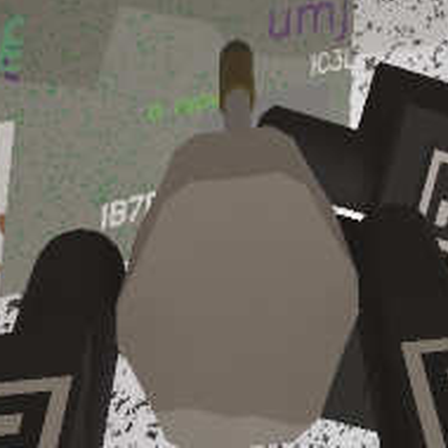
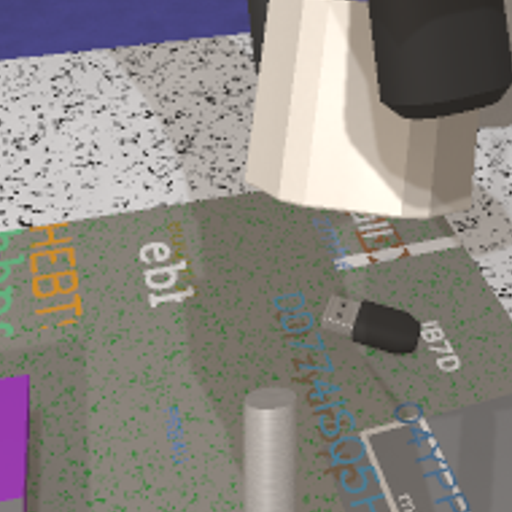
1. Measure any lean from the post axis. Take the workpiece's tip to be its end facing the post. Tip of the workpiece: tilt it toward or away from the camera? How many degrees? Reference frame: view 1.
Toward, 8.5°

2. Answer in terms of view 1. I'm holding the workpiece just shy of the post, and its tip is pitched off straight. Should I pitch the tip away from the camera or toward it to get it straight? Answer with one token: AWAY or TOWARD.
TOWARD

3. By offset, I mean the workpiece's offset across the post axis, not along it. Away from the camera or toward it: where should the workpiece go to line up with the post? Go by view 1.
Away from it

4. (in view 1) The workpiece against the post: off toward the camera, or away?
toward the camera

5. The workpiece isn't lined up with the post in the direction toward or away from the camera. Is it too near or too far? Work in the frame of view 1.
Too near
